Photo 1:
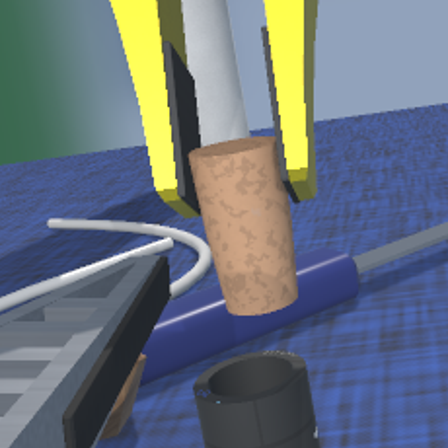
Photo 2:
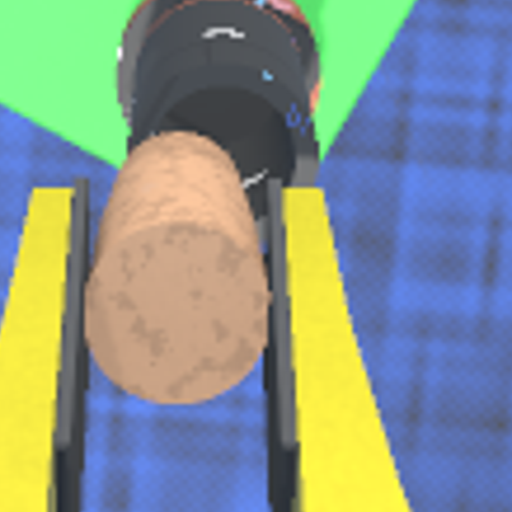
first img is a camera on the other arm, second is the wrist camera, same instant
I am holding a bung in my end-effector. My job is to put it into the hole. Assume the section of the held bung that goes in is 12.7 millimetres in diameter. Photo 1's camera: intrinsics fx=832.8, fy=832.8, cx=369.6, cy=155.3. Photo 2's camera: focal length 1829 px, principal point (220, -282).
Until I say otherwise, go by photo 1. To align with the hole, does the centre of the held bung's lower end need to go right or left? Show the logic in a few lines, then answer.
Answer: Leading end at (262, 301), hole at (250, 375)
Gap along the axis ≈ 11.8 mm
Pushed straight in, it lands at (275, 373)
Its miss has a component of 25.5 px right
Scale that way ≈ 6.61 px/mm
Offset = 25.5 / 6.61 = 3.9 mm
So: left
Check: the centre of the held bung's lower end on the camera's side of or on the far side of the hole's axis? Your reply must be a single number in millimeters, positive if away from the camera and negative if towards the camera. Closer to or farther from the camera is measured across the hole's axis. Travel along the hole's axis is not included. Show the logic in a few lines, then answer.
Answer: Photo 1: leading end at (262, 301), hole at (250, 375)
Photo 2: leading end at (177, 194), hole at (223, 157)
Let g be the gap along the axis, d the offset away from photo 1's camera, and s the offset to the right in photo 1
s ≈ 3.9 mm
In photo 1 it looks 10.2 mm out along the axis: 0.92 g + 0.4 d - 0.01 s = 10.2
In photo 2 it looks 2.8 mm out along the axis: 0.32 g + 0.94 d + 0.08 s = 2.8
Solving: g = 11.7 mm, d = -1.3 mm
So: -1.3
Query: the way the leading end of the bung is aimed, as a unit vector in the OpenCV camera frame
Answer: [0.15, 0.97, 0.18]
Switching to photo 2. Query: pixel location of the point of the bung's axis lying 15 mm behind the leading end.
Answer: (177, 264)
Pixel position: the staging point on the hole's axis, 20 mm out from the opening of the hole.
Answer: (227, 240)
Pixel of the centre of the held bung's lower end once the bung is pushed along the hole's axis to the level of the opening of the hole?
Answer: (178, 148)
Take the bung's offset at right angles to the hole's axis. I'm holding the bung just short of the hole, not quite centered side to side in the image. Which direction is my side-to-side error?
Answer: Leftward.
